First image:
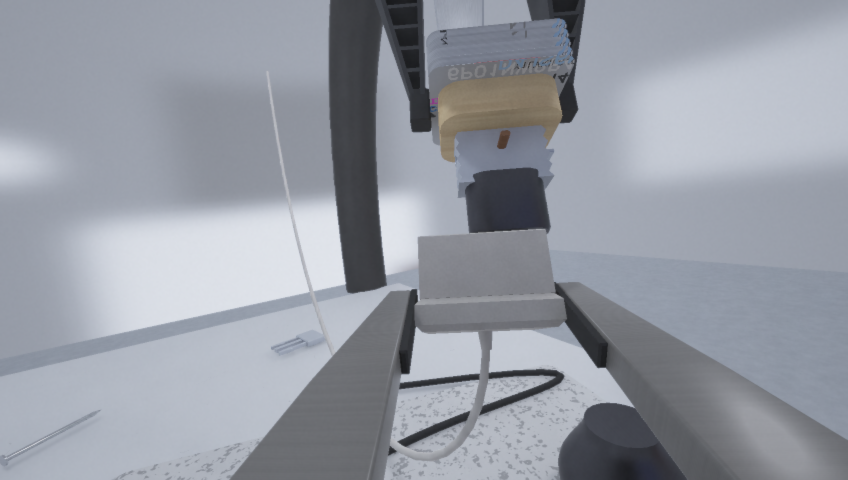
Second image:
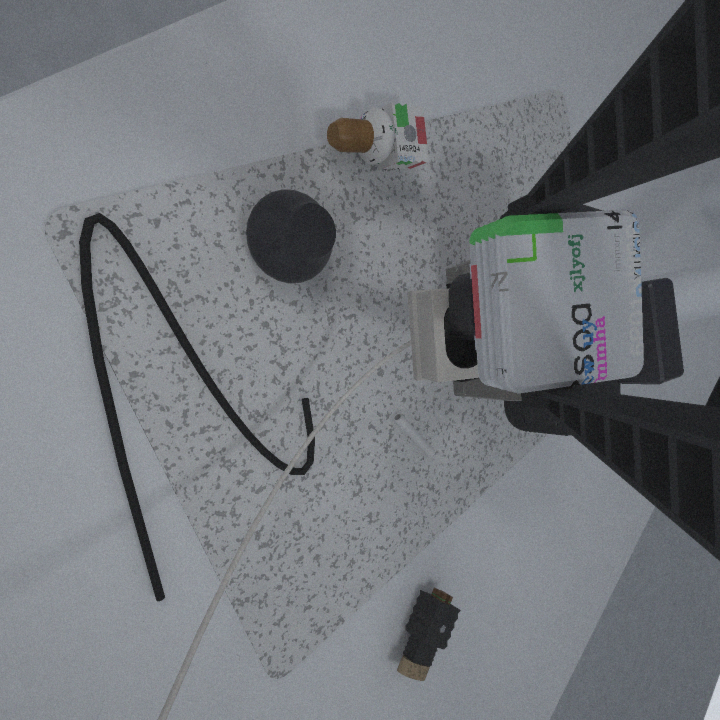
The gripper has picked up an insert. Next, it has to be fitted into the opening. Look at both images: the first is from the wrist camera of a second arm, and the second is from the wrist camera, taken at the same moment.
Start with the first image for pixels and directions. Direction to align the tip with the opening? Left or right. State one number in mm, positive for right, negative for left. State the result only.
-11.7

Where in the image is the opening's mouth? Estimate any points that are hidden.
x=477, y=244

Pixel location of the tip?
x=509, y=235

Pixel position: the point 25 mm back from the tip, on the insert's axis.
x=501, y=173

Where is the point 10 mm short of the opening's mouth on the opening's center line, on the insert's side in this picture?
x=475, y=218

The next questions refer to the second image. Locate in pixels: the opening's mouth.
x=465, y=334

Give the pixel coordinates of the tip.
x=466, y=307

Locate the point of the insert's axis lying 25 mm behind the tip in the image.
x=495, y=305

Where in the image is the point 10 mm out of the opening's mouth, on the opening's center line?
x=475, y=334

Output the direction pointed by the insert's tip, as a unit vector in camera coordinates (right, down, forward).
[-0.23, -0.08, 0.97]

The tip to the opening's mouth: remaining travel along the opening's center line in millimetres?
2.6 mm

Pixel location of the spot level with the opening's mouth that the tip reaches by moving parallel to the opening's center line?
x=464, y=307

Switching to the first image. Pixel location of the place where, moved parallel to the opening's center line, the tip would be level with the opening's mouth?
x=510, y=242
